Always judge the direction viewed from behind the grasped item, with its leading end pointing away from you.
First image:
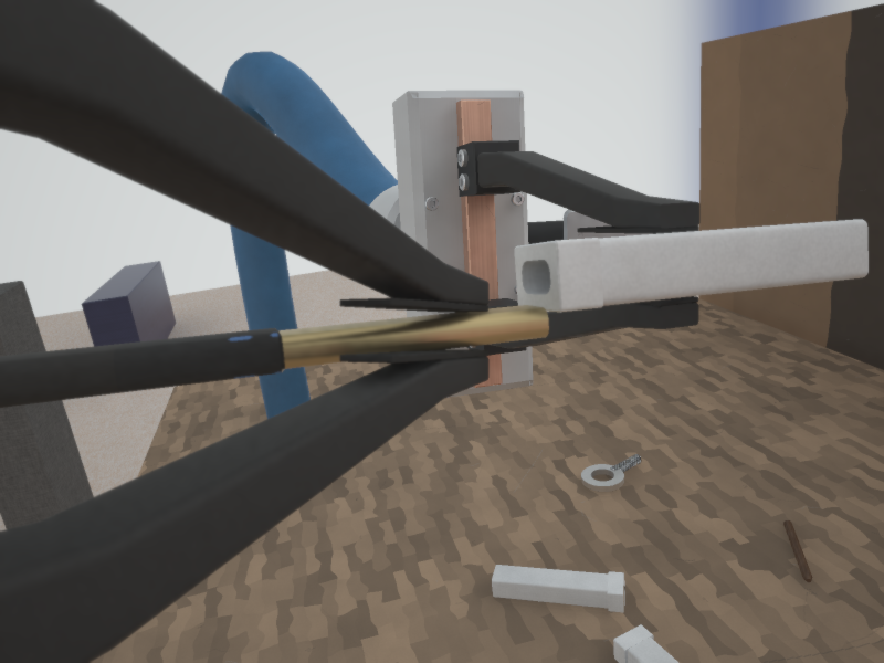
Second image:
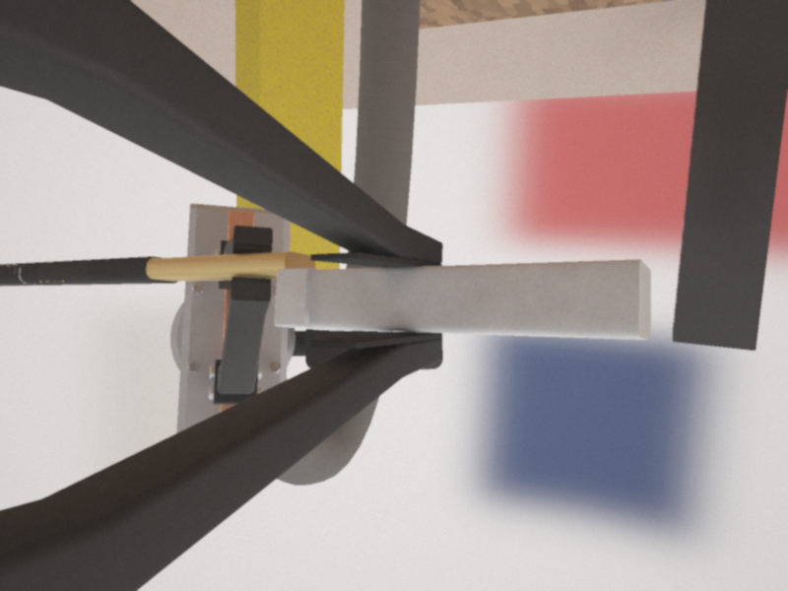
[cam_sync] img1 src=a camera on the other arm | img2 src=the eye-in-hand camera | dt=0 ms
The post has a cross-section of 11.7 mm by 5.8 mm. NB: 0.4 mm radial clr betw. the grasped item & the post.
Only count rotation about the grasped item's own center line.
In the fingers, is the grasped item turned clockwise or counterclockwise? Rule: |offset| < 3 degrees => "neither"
clockwise
